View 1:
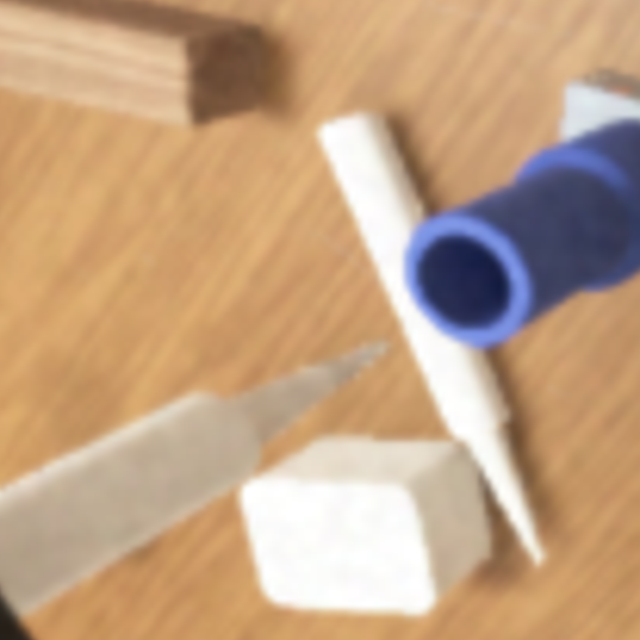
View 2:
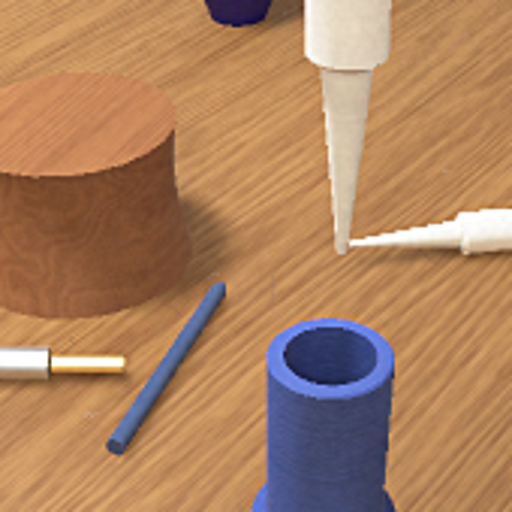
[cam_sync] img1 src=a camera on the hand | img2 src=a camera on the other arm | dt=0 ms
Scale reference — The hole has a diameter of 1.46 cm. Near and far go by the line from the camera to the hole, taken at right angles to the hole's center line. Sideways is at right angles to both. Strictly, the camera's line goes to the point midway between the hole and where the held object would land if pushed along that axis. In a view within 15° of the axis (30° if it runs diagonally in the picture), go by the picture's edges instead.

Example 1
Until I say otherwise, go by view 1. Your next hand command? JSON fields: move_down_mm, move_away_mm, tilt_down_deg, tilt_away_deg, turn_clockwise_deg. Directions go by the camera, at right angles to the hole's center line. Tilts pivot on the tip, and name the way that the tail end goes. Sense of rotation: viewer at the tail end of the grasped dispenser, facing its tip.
{"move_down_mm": -2.1, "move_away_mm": -0.4, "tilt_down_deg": 0, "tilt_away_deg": 0, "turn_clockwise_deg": 0}
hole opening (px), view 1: (464, 282)
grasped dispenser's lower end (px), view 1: (384, 344)
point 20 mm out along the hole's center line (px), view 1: (378, 329)
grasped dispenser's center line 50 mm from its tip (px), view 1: (77, 516)
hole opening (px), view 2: (330, 355)
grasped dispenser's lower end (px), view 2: (341, 251)
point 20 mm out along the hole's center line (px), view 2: (334, 245)
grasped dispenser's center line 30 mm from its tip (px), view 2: (347, 58)
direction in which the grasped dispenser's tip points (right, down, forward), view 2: [0.06, 0.78, 0.62]
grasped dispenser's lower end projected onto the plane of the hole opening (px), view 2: (337, 363)
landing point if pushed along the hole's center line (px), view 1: (470, 296)
